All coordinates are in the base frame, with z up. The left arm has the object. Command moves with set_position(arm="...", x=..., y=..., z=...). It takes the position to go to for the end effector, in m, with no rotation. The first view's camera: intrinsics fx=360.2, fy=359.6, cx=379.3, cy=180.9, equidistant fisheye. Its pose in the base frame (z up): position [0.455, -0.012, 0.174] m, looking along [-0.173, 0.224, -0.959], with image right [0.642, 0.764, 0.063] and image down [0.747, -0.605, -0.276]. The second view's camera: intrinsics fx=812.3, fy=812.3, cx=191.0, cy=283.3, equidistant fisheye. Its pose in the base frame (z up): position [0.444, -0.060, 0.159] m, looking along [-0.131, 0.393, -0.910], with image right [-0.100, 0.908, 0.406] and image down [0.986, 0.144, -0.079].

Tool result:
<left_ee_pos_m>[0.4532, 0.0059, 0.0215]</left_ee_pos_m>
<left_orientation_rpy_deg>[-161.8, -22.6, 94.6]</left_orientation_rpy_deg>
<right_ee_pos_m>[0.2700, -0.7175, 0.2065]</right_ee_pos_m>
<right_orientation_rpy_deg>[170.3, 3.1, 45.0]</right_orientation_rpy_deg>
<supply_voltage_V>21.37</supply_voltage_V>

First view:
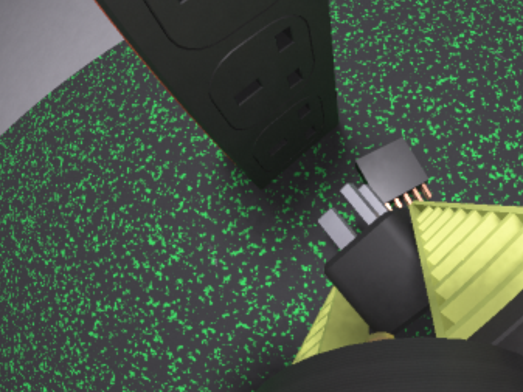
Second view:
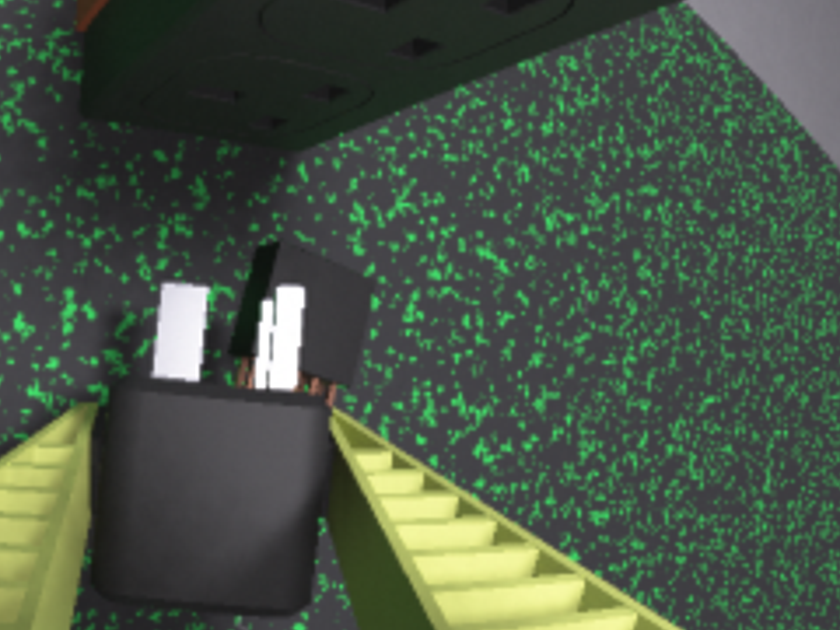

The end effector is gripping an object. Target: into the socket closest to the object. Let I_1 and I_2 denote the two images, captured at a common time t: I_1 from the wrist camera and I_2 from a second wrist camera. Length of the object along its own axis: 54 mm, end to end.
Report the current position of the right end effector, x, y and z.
[0.2700, -0.7175, 0.2065]
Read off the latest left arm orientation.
[-161.8, -22.6, 94.6]
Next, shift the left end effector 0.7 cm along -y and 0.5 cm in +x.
set_position(arm="left", x=0.4582, y=-0.0011, z=0.0215)
